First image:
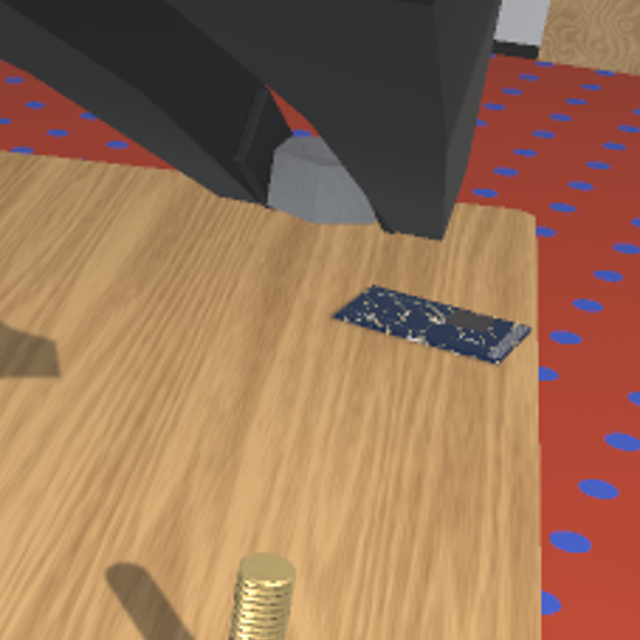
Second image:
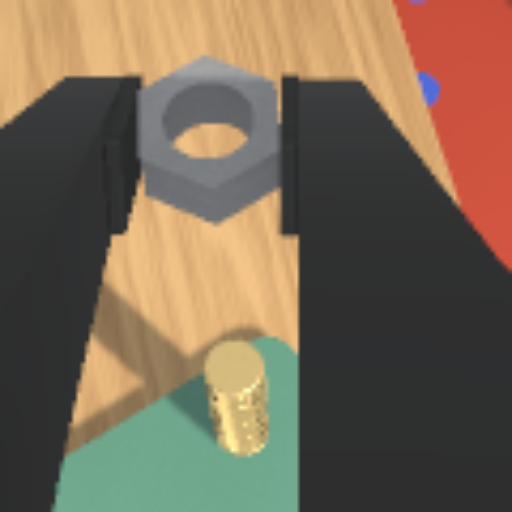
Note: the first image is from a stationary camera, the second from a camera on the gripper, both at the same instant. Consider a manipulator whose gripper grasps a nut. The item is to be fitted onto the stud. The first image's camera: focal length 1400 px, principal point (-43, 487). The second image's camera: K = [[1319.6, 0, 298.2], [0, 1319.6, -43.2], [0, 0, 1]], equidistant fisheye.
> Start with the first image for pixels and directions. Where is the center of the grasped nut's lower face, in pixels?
(327, 207)
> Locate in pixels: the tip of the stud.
(267, 567)
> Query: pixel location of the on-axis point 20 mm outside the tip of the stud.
(282, 468)
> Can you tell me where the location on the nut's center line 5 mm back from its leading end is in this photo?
(332, 174)
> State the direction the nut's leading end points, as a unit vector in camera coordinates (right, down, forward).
[-0.04, 0.88, 0.48]
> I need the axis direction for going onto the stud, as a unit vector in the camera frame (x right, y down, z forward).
[0.00, 0.85, 0.53]
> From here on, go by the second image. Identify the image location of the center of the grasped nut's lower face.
(212, 159)
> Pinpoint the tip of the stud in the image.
(233, 366)
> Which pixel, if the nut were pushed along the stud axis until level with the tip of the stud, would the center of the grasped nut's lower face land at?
(234, 346)
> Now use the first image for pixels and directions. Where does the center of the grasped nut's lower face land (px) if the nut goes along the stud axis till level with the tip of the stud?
(275, 558)
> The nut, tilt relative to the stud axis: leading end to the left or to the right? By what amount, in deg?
Left, 1°
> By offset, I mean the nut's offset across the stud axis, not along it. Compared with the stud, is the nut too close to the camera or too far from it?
Too far
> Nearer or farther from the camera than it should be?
farther
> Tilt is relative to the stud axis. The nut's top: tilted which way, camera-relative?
Away from the camera.
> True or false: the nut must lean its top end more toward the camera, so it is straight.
True
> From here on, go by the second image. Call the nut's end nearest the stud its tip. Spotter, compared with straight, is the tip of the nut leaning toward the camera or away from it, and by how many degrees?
Toward the camera, 4°
